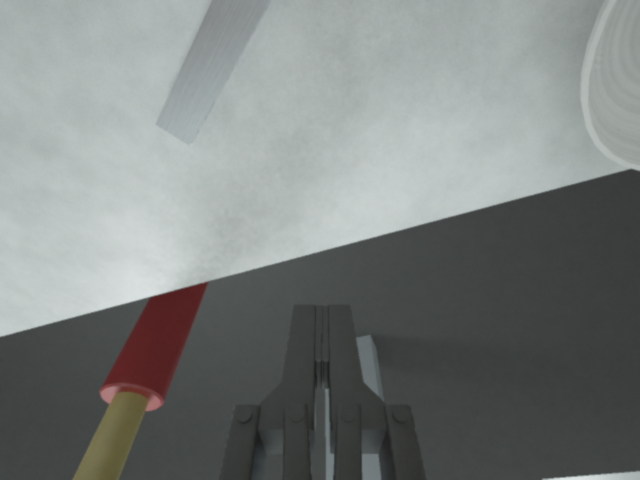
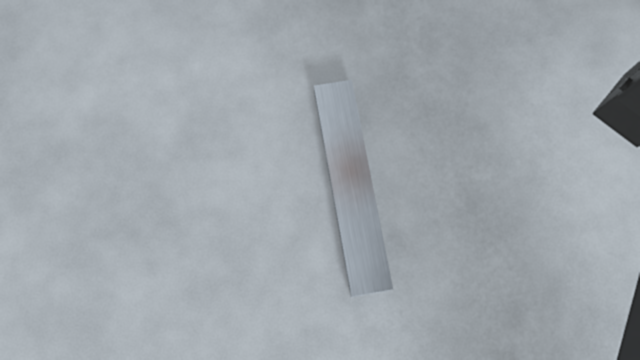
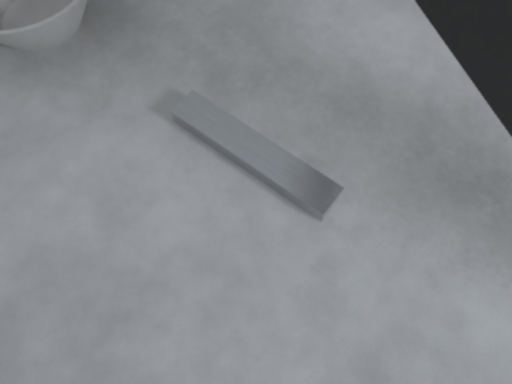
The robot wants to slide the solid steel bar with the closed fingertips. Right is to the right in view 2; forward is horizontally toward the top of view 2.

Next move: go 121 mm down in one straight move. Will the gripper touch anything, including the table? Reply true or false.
false
